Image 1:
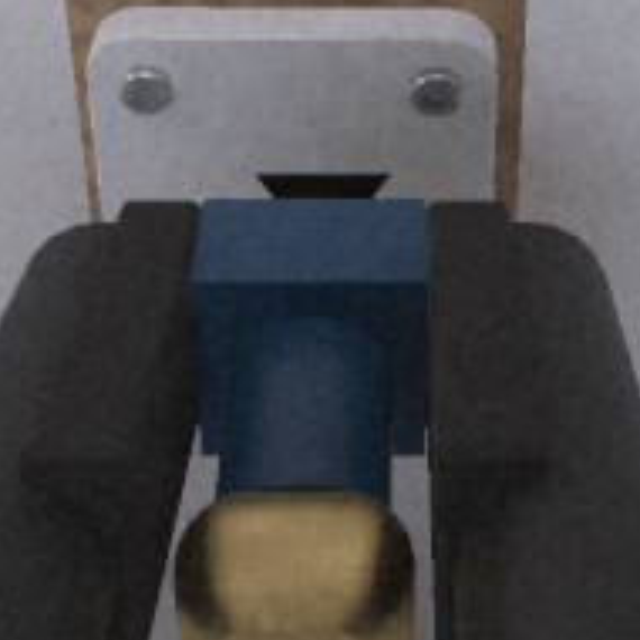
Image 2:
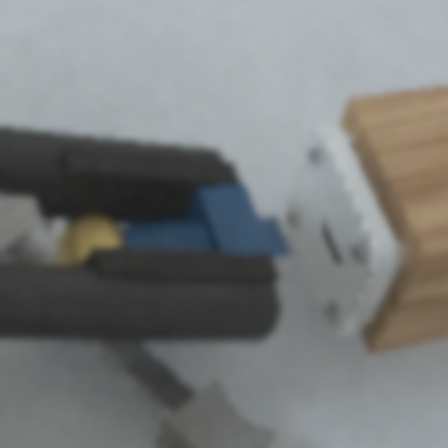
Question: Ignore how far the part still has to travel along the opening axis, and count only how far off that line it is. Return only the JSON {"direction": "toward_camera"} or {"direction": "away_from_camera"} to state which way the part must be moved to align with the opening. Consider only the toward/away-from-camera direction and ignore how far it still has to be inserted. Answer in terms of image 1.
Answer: {"direction": "away_from_camera"}

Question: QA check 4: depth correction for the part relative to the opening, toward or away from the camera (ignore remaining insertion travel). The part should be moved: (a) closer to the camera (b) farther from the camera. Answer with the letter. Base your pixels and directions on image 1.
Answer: b

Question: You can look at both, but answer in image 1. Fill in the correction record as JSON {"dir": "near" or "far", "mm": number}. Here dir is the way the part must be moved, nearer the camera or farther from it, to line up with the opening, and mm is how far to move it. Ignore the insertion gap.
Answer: {"dir": "far", "mm": 6.1}

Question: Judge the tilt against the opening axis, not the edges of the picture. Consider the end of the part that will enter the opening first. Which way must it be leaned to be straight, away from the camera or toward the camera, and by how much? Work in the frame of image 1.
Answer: Toward the camera, 4°

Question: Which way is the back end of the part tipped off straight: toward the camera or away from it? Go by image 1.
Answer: The back end is tipped toward the camera.

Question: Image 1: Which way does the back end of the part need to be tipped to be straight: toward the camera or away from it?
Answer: The back end needs to be tipped away from the camera.
